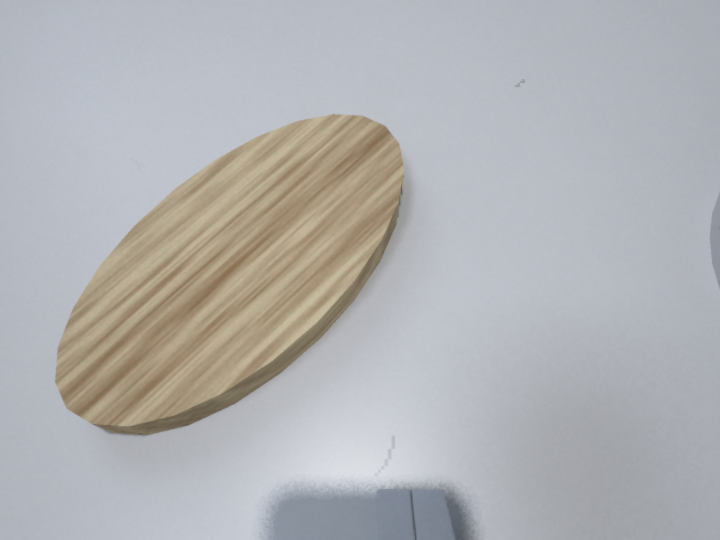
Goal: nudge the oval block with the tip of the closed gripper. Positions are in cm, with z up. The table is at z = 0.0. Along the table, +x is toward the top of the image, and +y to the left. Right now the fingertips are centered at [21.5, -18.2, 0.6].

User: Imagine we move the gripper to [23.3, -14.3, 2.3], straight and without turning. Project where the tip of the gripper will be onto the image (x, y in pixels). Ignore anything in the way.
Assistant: [212, 405]

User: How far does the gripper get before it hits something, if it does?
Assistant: All the way
